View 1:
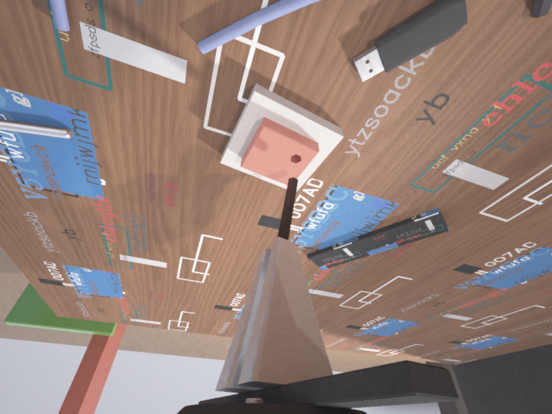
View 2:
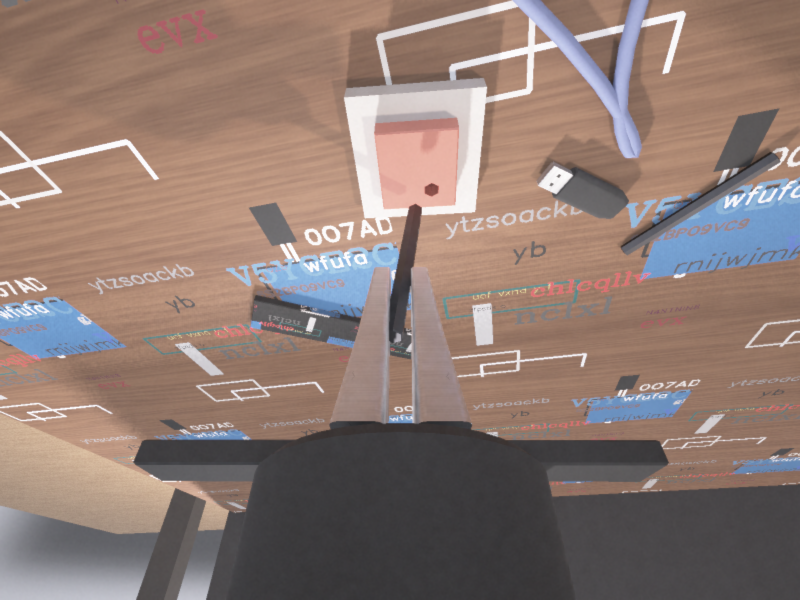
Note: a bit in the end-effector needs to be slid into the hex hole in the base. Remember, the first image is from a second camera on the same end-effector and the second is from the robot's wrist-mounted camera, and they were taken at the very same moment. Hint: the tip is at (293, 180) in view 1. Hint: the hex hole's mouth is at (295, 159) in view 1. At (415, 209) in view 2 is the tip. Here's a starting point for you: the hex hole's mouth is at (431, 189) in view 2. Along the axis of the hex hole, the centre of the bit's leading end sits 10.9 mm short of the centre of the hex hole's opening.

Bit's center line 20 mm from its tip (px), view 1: (288, 205)
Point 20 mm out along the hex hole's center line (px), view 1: (296, 180)
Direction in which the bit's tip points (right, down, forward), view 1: [0.17, -0.78, 0.60]
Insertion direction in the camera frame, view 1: [0.02, -0.76, 0.65]
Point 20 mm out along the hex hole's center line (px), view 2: (434, 216)
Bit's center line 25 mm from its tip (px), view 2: (409, 241)
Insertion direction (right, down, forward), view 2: [0.00, -0.76, 0.65]
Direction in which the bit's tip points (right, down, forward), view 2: [0.12, -0.69, 0.71]
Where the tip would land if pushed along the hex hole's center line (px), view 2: (414, 195)
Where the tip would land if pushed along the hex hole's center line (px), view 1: (293, 168)
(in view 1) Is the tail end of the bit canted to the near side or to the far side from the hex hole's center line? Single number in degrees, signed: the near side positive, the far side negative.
-2
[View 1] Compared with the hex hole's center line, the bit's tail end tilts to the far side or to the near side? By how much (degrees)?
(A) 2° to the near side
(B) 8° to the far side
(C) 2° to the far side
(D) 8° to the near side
C
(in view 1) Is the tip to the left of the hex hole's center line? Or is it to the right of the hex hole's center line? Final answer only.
Left
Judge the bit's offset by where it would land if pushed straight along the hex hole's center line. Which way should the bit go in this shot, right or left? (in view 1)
It should go right.
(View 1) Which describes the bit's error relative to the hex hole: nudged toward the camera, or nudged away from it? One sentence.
It's nudged away from the camera.
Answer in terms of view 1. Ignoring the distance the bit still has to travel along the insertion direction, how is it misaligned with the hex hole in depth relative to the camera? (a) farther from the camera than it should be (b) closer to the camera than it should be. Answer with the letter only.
a
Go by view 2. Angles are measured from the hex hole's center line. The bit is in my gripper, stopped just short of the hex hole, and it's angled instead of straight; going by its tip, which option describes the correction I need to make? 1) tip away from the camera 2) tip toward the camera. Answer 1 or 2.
2
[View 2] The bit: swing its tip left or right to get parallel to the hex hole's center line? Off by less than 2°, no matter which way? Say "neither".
Left
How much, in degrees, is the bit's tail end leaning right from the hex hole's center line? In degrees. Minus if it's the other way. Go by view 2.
-6
